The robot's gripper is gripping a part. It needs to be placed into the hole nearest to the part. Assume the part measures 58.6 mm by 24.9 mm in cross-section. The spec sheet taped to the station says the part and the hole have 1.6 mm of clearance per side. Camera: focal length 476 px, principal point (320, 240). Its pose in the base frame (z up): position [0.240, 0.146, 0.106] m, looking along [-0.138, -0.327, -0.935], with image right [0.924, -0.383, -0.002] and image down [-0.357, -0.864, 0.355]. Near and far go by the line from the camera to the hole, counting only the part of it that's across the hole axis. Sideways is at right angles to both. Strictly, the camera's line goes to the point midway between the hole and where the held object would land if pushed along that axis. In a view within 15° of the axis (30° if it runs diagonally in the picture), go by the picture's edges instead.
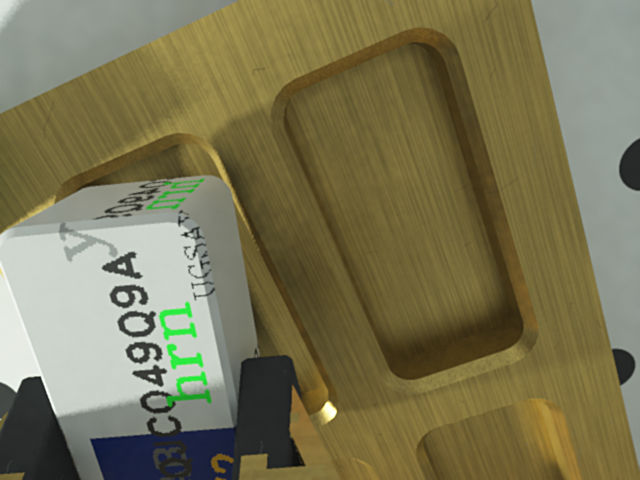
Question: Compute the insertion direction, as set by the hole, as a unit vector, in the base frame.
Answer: [0.00, 0.00, -1.00]

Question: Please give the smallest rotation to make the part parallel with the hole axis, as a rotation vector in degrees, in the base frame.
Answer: [0, 0, 0]

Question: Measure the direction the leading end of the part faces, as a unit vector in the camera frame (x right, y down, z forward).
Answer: [0.00, -0.36, 0.93]

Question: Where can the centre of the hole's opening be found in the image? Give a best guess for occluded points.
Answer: (207, 315)

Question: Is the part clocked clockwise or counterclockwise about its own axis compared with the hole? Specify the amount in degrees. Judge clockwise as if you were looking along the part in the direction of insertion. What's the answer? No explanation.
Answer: Clockwise, 17°

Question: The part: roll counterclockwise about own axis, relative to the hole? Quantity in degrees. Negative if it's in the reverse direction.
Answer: -17

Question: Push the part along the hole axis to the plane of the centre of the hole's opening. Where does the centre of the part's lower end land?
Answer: (199, 317)

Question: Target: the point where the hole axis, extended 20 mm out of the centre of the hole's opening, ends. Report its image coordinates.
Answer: (178, 381)

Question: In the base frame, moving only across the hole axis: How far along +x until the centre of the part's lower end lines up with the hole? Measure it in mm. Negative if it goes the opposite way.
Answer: 2

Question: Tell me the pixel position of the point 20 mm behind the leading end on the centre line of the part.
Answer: (148, 425)

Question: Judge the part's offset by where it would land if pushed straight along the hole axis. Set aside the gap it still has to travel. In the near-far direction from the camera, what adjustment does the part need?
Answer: Move it nearer the camera.

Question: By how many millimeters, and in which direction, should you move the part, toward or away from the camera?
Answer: 1 mm toward the camera

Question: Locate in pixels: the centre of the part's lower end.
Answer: (187, 343)

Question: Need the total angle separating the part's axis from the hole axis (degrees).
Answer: 0°
